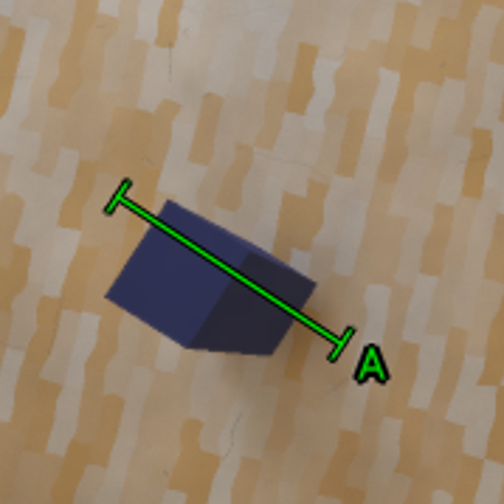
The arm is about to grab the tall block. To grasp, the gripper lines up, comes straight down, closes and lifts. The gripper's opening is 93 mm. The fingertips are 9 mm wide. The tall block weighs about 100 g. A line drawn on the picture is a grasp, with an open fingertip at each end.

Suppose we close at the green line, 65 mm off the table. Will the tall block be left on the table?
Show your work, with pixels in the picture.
Open fingertips: [117, 196] and [341, 344]
Way in: clear.
The fingers overlap it by 45 mm from their tips.
Width at the pads: 29 mm
Once gripped, the pads press on it head-on.
Weight: about 100 g
Center of mass: [227, 289], 7 mm horizontally from the middle of where it's gripped
The pads can hold that.
Answer: No
